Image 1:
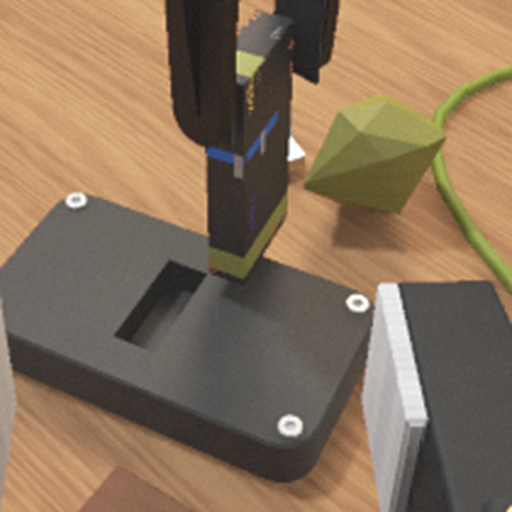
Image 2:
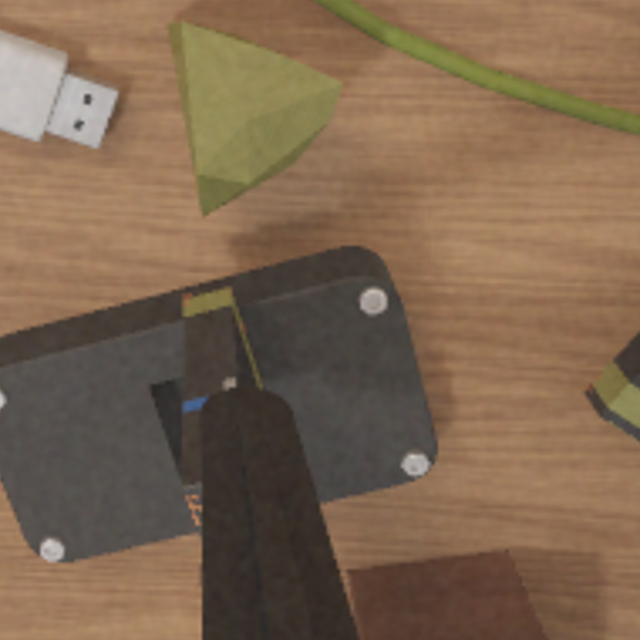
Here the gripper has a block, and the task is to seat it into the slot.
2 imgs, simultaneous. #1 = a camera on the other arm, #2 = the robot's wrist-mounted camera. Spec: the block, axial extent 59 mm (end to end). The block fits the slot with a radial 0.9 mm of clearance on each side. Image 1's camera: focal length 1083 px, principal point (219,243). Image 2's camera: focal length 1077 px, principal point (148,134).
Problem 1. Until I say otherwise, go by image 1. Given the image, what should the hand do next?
Shift the block 21 mm to the left and 13 mm toward the viewer. Then guide it straight in.
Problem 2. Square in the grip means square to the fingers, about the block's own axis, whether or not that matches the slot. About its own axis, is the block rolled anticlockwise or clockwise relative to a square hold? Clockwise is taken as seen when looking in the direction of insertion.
anticlockwise
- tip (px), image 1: (248,245)
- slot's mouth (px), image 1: (161,304)
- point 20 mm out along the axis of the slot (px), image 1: (157,246)
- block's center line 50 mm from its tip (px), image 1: (250,80)
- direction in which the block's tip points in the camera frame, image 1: [0.01, 0.70, 0.71]
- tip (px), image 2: (225,344)
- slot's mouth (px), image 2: (192,435)
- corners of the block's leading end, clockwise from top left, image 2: (183,293), (229,280), (266,393), (221,405)
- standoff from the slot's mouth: 6 mm
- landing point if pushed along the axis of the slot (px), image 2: (224,329)
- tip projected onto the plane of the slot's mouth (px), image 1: (248,261)
